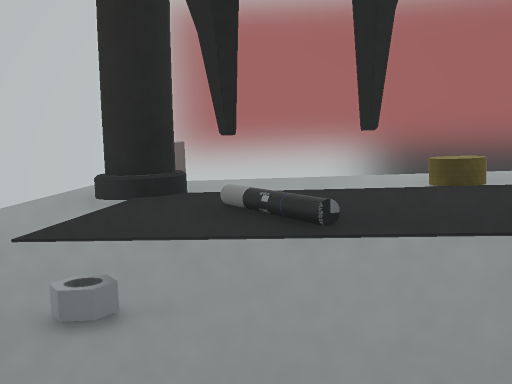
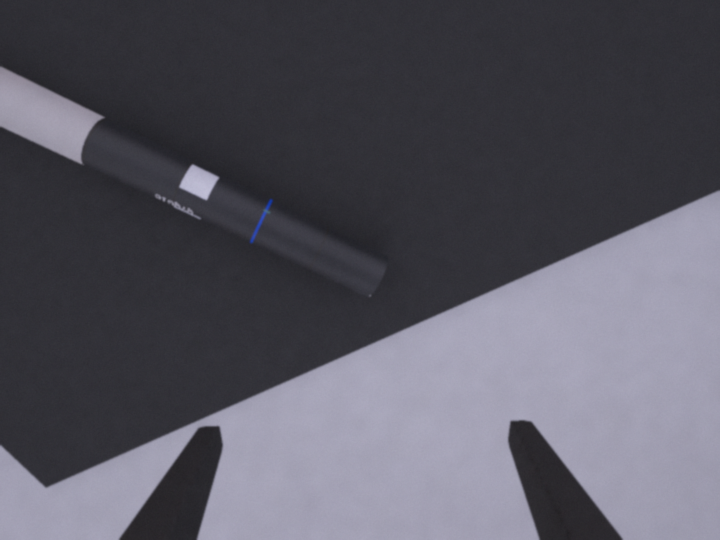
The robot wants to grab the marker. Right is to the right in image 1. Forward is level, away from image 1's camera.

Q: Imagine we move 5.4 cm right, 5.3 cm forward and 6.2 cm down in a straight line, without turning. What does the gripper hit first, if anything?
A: The marker
